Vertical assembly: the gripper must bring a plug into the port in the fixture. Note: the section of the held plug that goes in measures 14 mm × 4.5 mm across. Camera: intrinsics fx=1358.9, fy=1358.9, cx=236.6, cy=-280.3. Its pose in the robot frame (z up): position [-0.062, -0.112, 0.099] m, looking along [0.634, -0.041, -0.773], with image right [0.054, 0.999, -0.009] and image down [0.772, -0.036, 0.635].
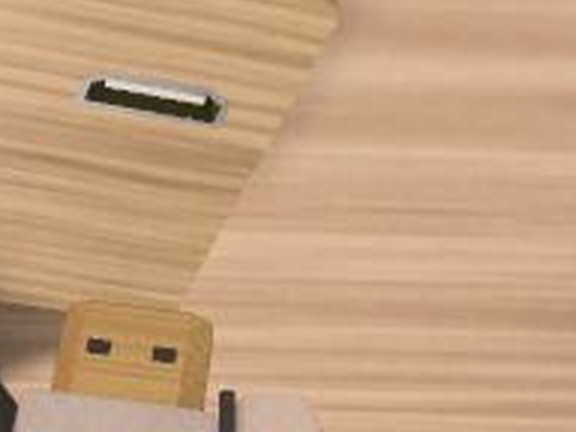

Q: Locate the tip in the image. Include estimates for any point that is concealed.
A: (141, 315)

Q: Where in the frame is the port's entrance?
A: (155, 98)

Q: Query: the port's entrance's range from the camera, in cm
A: 15.5 cm

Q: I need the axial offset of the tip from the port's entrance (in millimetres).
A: 24.5 mm

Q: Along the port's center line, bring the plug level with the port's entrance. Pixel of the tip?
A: (155, 97)

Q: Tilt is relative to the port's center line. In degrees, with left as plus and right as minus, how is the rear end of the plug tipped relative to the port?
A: +6°

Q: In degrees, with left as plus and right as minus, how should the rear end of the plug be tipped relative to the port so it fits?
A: -6°

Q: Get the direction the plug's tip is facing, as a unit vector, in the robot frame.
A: [-0.06, 0.12, -0.99]

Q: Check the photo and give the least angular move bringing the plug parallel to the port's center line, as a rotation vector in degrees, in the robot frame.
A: [-7, -4, 0]

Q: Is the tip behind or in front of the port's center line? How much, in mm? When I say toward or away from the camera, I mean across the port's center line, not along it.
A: 0.0 mm

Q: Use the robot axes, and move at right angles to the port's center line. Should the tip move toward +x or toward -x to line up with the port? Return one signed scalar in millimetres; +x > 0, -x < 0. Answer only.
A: 0.0

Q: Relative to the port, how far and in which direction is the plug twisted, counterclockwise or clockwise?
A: It's twisted 17° counterclockwise.

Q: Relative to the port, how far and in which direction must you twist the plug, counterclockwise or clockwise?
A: Twist it 17° clockwise.
